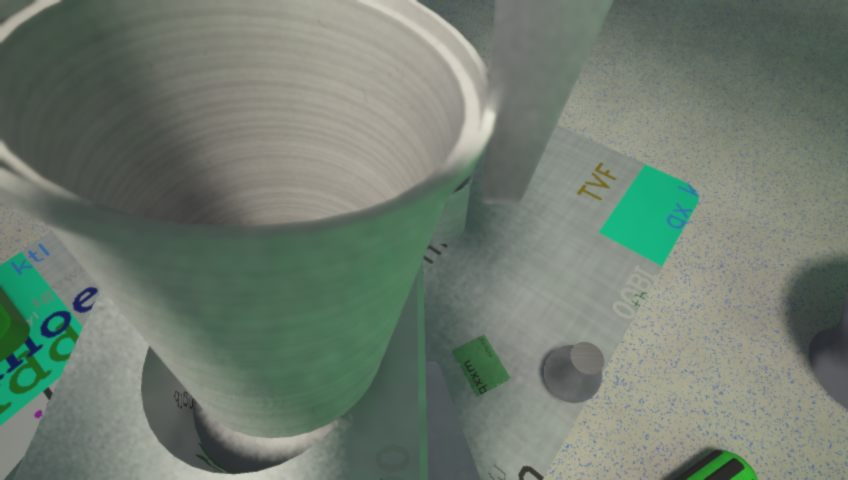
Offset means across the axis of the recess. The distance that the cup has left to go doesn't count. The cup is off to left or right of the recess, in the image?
Right
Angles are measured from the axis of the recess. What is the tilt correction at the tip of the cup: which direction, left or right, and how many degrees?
Right, 10.2°
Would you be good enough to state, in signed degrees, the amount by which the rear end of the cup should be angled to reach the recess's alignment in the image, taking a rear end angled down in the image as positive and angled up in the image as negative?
+5.3°
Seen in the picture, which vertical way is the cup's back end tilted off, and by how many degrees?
Up, 5.3°
